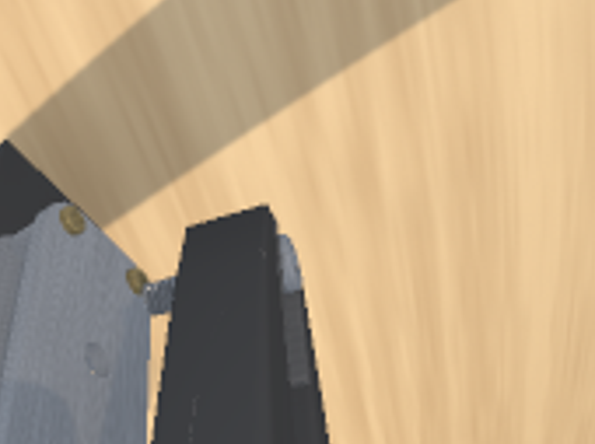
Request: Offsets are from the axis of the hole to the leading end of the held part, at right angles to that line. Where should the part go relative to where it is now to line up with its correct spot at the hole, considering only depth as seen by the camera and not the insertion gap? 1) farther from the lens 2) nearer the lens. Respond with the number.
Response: 2
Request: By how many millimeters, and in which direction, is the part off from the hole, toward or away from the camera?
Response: 4.6 mm away from the camera
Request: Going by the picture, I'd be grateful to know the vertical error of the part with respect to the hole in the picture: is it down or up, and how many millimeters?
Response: Up, 5.2 mm
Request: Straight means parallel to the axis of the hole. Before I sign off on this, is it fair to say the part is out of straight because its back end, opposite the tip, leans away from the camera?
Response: Yes
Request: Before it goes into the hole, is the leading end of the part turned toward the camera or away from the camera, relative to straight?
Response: toward
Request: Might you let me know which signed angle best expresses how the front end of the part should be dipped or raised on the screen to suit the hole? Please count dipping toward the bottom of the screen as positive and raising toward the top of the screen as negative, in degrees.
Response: +11°
